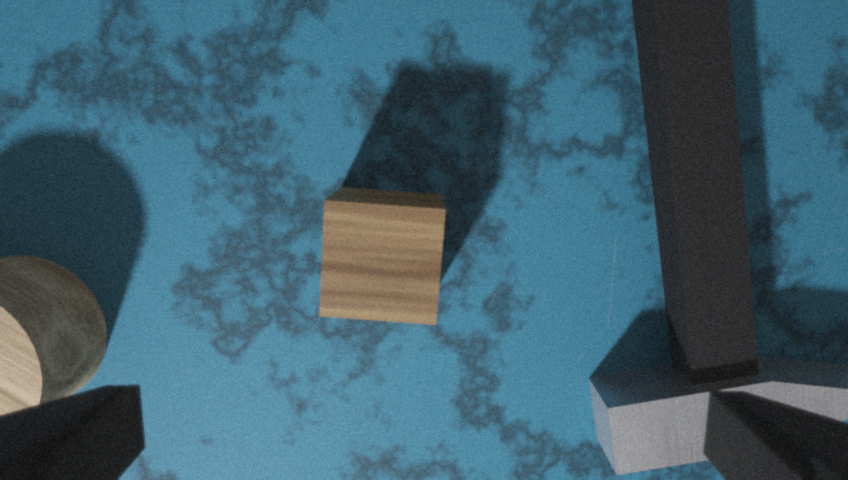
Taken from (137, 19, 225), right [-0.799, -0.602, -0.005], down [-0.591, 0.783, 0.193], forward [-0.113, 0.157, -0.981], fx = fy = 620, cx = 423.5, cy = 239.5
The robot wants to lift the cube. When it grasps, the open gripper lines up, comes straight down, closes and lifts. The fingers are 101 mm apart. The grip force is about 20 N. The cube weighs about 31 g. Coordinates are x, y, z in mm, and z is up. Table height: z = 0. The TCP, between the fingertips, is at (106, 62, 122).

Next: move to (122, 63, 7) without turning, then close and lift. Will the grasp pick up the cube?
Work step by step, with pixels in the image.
Open fingertips: (247, 242) and (527, 244)
Their height above the table: 7 mm
Way in: clear.
The fingers overlap it by 31 mm from their tips.
Width at the pads: 37 mm
Once gripped, the pads press on it head-on.
Weight: about 31 g
Center of mass: (385, 251), 1 mm horizontally from the middle of where it's gripped
The pads can hold that.
Answer: Yes

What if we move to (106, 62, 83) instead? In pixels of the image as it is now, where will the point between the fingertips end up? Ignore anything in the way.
(424, 342)

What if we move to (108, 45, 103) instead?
(461, 309)

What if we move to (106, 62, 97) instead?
(424, 364)
